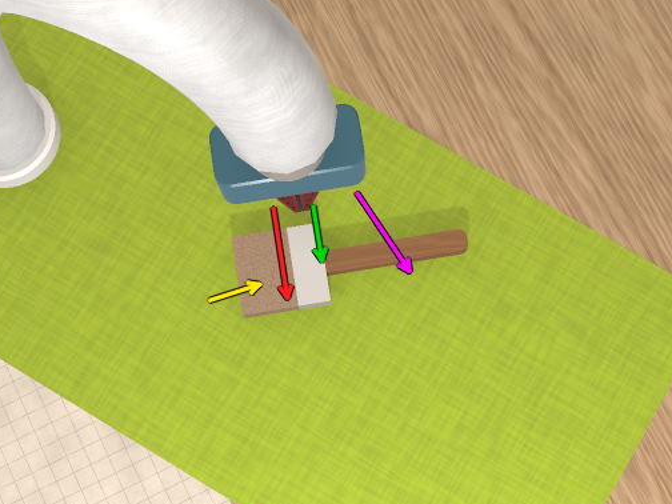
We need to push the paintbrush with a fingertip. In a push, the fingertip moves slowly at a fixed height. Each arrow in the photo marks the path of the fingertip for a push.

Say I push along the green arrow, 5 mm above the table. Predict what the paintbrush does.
It slides along with almost no turn.
